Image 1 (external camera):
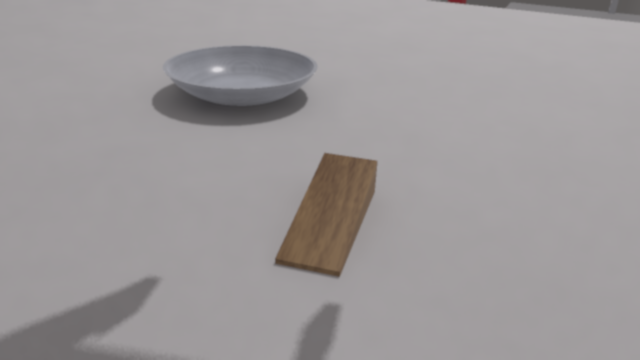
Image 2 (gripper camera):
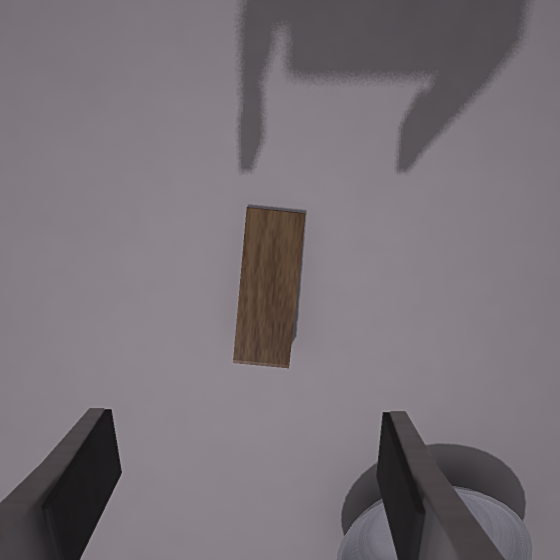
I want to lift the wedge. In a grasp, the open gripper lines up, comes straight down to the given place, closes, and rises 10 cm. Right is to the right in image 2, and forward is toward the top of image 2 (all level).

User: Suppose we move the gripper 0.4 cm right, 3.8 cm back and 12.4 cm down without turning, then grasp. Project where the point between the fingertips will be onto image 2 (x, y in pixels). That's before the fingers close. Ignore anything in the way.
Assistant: [275, 344]

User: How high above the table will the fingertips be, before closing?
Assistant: 0.8 cm

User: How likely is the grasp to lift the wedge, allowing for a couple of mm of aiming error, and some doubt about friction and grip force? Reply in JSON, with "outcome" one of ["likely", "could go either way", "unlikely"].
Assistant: {"outcome": "likely"}

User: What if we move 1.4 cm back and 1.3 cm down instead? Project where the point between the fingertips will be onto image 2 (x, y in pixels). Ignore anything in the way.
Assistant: [252, 449]

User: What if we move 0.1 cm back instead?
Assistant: [247, 445]

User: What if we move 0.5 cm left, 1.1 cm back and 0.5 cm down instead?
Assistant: [231, 462]

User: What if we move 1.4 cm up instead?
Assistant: [242, 484]
